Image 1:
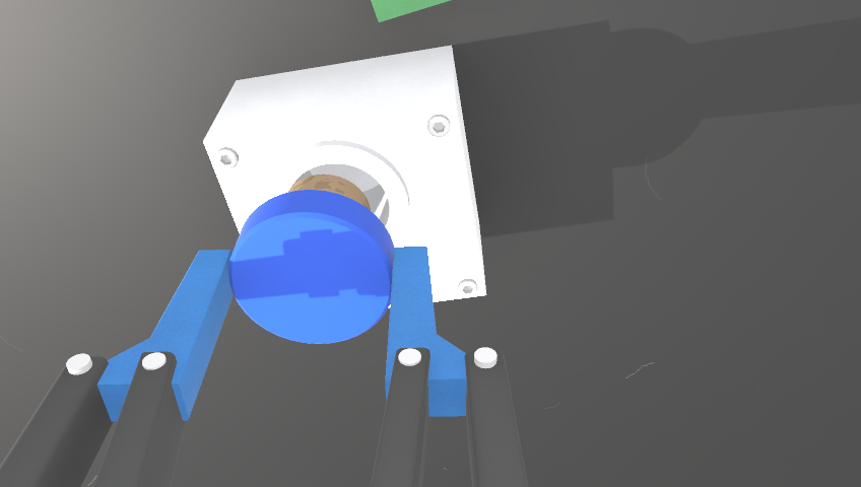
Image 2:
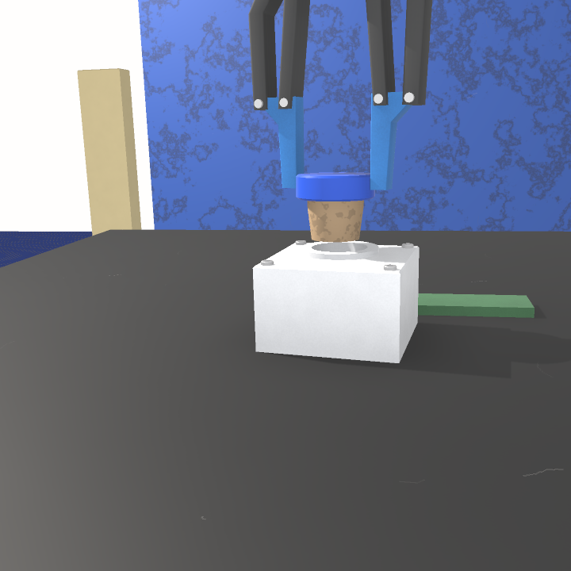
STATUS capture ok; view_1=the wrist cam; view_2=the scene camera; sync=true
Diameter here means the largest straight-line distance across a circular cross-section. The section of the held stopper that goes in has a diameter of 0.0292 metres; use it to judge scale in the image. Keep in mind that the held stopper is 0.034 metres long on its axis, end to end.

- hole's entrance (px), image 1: (338, 208)
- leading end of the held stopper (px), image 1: (327, 213)
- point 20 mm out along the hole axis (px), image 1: (331, 248)
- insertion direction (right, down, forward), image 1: [0.00, -0.59, 0.81]
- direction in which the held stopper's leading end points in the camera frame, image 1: [-0.01, -0.57, 0.82]
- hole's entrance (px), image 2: (339, 247)
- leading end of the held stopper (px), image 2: (335, 238)
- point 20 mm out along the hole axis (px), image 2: (339, 209)
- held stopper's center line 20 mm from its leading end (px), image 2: (335, 200)
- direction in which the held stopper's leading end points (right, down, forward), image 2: [0.01, 0.98, 0.21]
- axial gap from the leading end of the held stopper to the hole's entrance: 4.1 mm
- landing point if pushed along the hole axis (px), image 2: (335, 246)
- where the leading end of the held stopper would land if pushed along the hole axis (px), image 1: (328, 205)

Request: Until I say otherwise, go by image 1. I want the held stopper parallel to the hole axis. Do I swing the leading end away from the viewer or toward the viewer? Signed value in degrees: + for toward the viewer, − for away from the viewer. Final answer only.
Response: 1

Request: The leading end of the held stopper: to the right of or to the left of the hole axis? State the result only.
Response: left

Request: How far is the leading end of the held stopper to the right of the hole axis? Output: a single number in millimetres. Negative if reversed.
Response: -3.0

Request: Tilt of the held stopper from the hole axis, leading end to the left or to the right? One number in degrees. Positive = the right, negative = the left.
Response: 0
